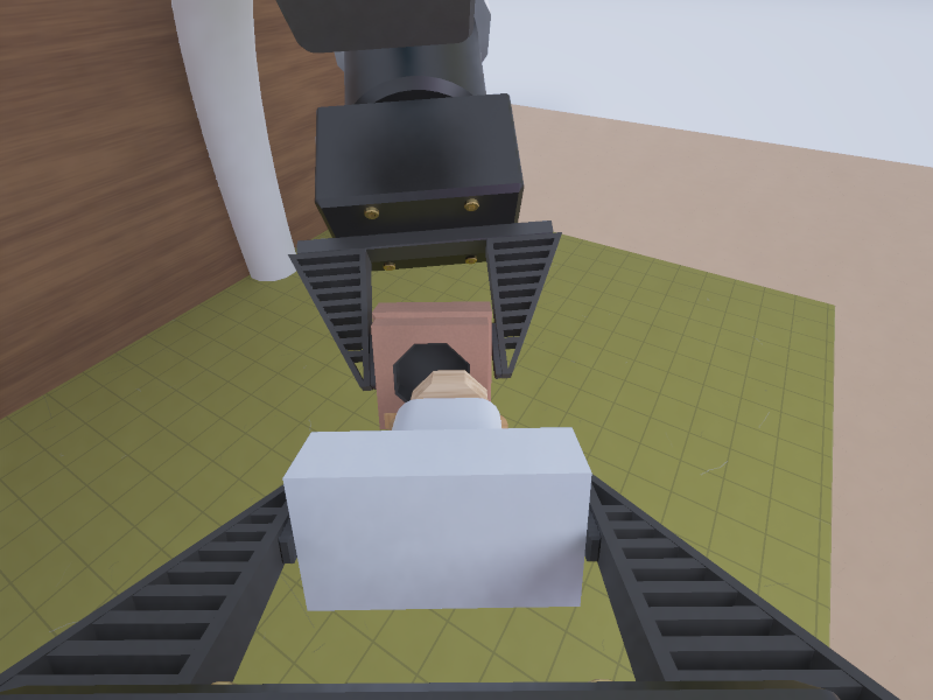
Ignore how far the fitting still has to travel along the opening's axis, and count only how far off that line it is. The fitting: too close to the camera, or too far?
Too far
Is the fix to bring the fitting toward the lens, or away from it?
Toward the lens, 4.2 mm.
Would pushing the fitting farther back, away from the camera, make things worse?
Yes
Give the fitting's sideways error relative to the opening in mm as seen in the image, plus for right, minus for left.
+6.5 mm
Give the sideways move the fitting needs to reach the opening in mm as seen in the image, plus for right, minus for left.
-6.5 mm
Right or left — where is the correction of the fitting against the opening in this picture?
Left
